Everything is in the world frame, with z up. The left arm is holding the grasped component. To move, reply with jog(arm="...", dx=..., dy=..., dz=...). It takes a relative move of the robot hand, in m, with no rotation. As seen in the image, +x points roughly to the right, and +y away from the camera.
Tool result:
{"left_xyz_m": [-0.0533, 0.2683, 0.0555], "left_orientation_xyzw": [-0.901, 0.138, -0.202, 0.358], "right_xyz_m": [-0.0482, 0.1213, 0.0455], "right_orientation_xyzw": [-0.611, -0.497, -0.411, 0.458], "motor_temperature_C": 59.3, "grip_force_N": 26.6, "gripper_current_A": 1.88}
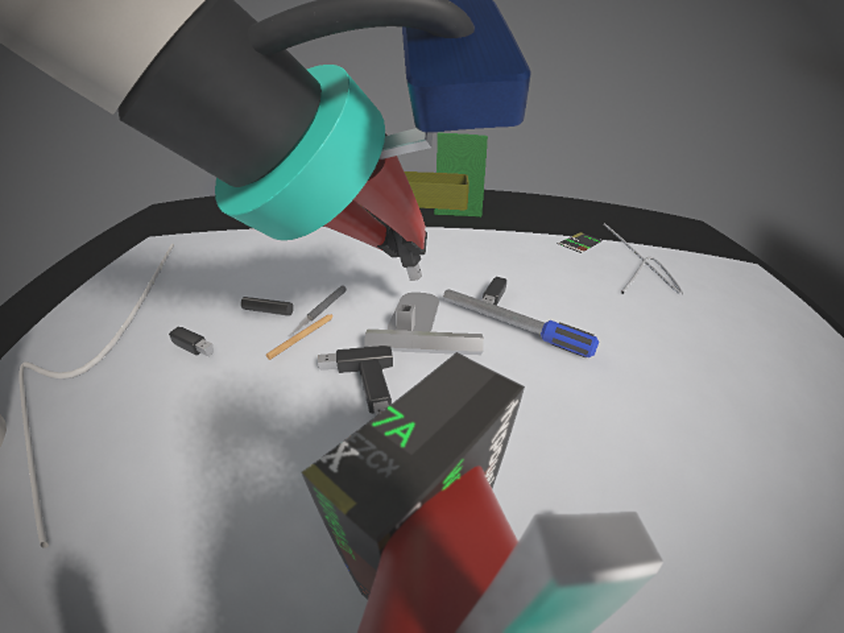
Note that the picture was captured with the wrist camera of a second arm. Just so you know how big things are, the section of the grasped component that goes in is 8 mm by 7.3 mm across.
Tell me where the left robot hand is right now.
[-0.0533, 0.2683, 0.0555]

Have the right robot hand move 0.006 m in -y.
jog(arm="right", dx=0.0000, dy=-0.0060, dz=0.0000)
